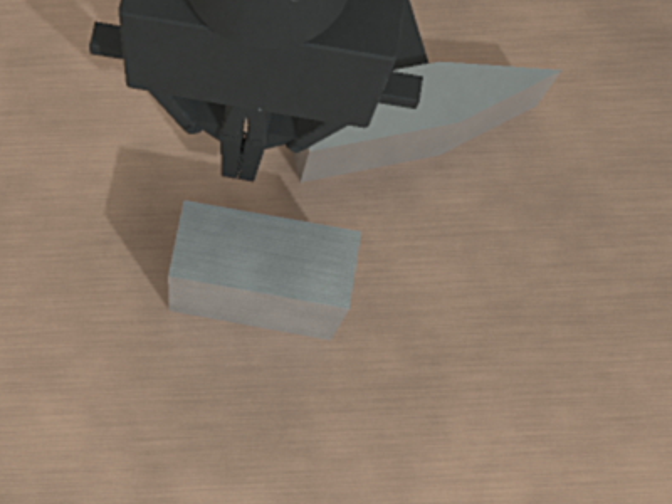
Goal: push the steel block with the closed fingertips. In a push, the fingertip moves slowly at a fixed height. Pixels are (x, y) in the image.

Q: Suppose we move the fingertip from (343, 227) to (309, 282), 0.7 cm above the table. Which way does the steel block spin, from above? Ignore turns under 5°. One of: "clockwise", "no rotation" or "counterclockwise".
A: clockwise
